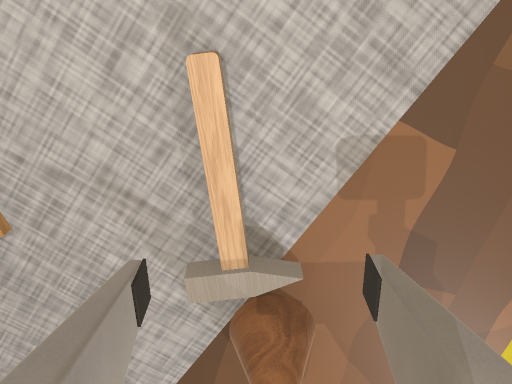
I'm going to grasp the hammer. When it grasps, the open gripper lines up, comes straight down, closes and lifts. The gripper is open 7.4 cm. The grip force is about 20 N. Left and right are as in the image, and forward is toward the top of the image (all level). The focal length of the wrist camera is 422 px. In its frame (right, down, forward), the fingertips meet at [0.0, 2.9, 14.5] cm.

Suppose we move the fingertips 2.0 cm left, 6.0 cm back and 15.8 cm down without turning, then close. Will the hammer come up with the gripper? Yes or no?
Yes
